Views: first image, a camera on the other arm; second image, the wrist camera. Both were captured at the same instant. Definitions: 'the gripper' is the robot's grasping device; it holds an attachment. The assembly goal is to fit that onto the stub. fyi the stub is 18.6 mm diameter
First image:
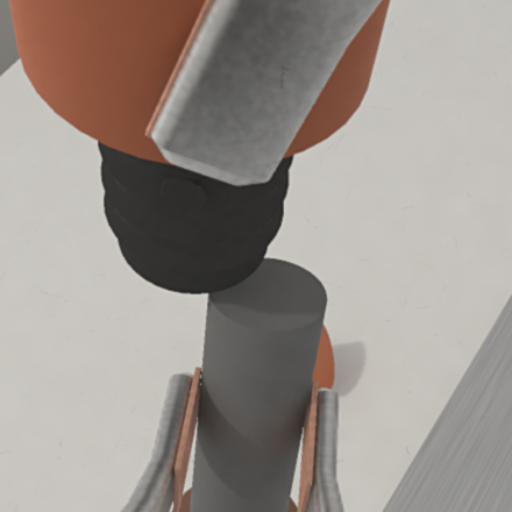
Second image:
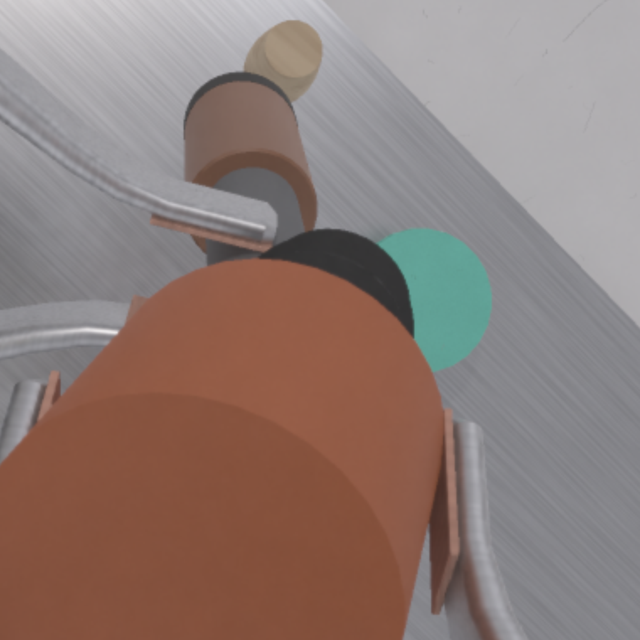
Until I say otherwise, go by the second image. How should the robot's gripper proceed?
Swing the attachment's tail end 17 degrees right and 7 degrees to the far side, pivoting on its leading end. Move the attachment 1.08 cm left and 0.90 cm to the far side. Then push it straight on.
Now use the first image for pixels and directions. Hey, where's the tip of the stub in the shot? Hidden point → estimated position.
(268,292)
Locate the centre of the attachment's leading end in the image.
(194,233)
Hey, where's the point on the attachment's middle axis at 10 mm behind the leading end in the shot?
(196,192)
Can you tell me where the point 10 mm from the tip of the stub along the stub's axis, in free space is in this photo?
(275,240)
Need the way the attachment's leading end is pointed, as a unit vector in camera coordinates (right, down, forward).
[-0.20, 0.58, 0.79]
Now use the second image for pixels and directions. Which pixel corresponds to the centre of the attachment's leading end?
(333,301)
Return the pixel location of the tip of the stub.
(271,351)
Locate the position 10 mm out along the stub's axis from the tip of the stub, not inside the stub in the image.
(275,383)
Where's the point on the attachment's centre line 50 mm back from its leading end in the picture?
(247,470)
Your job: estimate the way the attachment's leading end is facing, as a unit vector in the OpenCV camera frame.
[0.14, -0.33, 0.93]
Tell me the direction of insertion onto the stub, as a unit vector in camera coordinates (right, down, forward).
[-0.16, -0.39, 0.90]
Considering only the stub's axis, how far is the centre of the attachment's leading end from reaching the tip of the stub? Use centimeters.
0.50 cm
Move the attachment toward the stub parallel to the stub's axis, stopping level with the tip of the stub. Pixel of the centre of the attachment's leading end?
(330,287)
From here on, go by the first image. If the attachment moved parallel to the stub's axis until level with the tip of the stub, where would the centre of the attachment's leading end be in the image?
(192,259)
